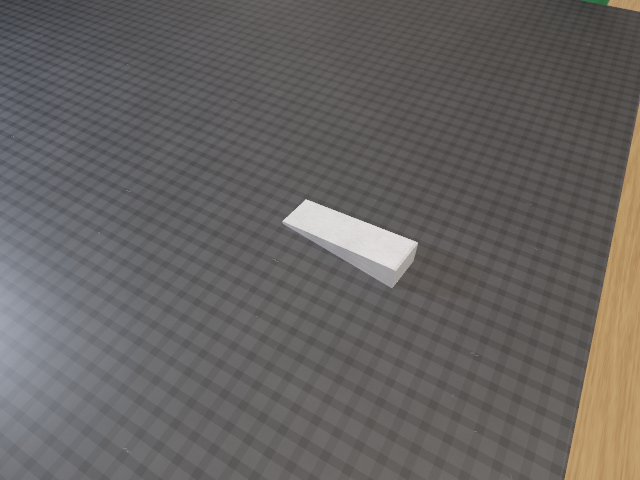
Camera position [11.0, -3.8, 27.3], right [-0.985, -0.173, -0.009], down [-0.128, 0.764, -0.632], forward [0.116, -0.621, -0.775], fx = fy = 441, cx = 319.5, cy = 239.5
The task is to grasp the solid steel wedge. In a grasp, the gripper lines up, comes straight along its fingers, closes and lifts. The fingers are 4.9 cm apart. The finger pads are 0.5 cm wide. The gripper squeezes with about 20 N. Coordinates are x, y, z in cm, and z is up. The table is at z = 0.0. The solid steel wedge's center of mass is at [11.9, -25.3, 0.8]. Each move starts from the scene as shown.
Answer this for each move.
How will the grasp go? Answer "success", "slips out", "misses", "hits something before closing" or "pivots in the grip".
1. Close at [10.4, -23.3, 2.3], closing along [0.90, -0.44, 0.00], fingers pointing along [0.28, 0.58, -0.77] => slips out
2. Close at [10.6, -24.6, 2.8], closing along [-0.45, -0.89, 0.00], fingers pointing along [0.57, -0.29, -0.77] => misses
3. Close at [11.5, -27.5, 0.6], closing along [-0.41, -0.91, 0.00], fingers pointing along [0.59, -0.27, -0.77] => hits something before closing
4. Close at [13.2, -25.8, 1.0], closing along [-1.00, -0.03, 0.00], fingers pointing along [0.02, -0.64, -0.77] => hits something before closing
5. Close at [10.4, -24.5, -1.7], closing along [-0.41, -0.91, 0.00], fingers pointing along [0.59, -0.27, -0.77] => hits something before closing
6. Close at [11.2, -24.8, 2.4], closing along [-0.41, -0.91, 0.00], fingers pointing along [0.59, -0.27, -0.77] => misses
